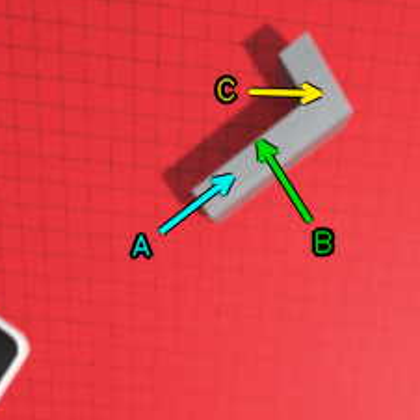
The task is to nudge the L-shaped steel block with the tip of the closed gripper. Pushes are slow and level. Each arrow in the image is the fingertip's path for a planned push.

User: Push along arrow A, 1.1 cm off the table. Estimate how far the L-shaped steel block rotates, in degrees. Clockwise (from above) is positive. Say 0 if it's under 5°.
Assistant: 0
